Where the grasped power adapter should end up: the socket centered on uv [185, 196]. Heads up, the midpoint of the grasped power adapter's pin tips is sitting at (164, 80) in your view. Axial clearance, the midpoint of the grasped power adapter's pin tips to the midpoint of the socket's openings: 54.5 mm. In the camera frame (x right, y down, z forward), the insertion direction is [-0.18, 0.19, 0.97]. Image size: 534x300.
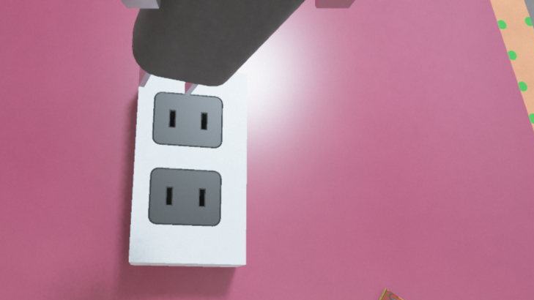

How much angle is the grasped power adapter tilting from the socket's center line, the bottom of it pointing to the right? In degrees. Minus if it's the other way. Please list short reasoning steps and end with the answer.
Bottom at (164, 80)
30 mm back along its center line: (200, 25)
If it were straight, that would be at (167, 16)
The difference has a component of 33.7 px to the right
At about 4.79 px/mm, that's 33.7 / 4.79 = 7.0 mm
Its upper end leans asin(7.0 / 30) = 13° that way, so its bottom points to the left
=> -13
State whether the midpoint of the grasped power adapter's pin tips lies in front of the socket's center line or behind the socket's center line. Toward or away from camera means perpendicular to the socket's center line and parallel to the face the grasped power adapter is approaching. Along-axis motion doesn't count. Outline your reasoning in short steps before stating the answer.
Bottom at (164, 80), socket at (185, 196)
Gap along the axis ≈ 54.5 mm
Pushed straight in, it lands at (161, 143)
Its miss has a component of 48.7 px away from the viewer
Scale that way ≈ 2.47 px/mm
Offset = 48.7 / 2.47 = 19.7 mm
=> behind
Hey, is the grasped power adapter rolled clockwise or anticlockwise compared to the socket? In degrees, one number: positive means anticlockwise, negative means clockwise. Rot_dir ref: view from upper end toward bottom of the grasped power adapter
1
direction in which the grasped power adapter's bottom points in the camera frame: [-0.40, 0.15, 0.90]
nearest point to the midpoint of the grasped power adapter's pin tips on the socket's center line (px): (199, 156)
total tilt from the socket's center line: 14 degrees
